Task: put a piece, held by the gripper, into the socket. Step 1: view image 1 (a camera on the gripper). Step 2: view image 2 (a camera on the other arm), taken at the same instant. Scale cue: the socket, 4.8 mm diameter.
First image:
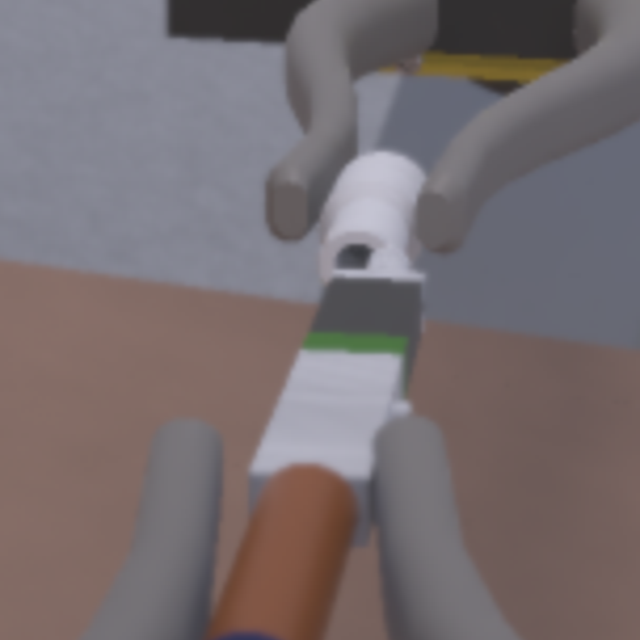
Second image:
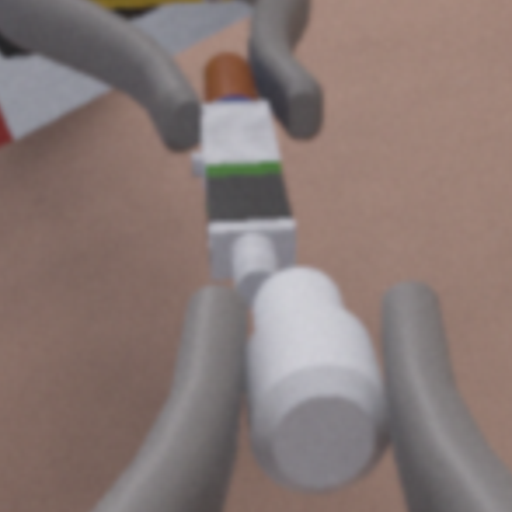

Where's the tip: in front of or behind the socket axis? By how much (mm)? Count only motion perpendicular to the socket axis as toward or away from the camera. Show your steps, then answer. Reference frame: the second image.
The second image: tip at (258,289), socket at (297,307)
The first image: tip at (389,266), socket at (357,266)
Let g be the gap along the axis, d the offset away from the second image's camera, and s the offset to the right in the second image
s ≈ -3.2 mm
In the second image it looks 2.4 mm out along the axis: 0.43 g - 0.9 d - 0.02 s = 2.4
In the first image it looks -1.0 mm out along the axis: 0.35 g + 0.92 d + 0.18 s = -1.0
Solving: g = 2.5 mm, d = -1.4 mm
=> in front, 1.4 mm

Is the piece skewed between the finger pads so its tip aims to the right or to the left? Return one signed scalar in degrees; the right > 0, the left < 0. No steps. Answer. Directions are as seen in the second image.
-9
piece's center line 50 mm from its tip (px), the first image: (311,502)
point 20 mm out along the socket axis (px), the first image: (328,340)
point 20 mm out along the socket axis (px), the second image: (281,226)
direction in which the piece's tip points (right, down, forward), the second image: [0.19, 0.23, -0.95]
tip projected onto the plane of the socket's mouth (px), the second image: (259,300)
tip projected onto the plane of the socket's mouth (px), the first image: (392,258)

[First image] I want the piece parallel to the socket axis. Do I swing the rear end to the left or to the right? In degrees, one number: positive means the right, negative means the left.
0
